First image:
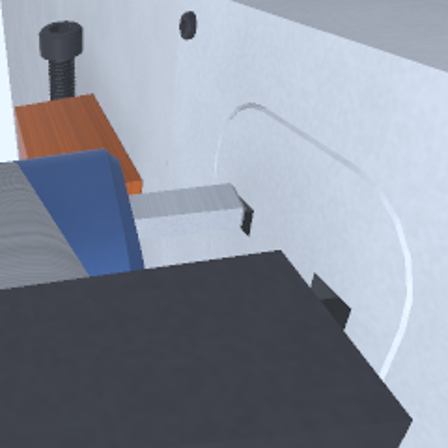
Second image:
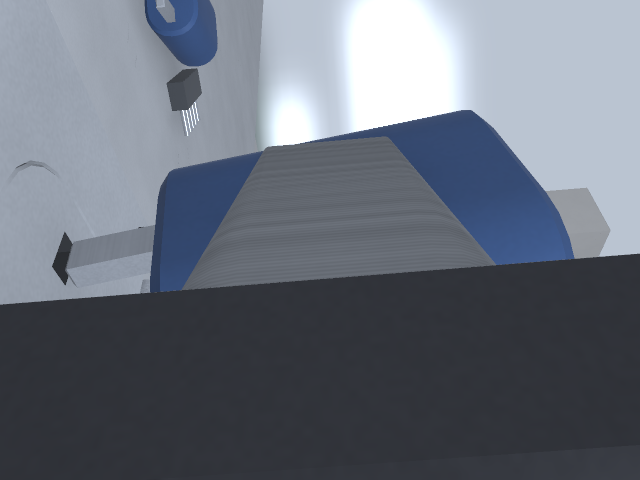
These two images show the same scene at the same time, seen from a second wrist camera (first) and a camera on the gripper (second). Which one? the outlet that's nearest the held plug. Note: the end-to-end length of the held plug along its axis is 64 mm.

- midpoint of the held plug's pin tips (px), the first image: (262, 254)
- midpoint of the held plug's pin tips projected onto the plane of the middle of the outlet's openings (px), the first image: (278, 252)
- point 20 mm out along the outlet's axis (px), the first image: (127, 274)
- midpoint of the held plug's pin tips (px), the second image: (58, 319)

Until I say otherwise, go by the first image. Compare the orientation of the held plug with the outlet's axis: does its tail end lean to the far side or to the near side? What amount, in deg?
far side, 7°
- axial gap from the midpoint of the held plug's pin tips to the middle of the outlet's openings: 2.0 mm
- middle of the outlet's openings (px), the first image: (278, 252)
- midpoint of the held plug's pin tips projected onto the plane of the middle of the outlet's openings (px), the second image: (44, 320)

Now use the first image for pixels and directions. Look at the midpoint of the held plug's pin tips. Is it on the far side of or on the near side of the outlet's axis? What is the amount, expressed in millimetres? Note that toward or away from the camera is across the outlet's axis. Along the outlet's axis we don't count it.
near side, 0.1 mm

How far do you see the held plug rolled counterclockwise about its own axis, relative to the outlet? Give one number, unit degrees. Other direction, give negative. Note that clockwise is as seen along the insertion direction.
-7
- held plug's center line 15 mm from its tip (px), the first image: (145, 264)
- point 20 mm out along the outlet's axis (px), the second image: (187, 308)

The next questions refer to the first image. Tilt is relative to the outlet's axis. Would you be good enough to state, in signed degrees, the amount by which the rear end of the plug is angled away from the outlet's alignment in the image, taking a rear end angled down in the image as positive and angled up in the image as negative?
-3°
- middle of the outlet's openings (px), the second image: (43, 319)
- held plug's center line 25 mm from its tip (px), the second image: (236, 281)
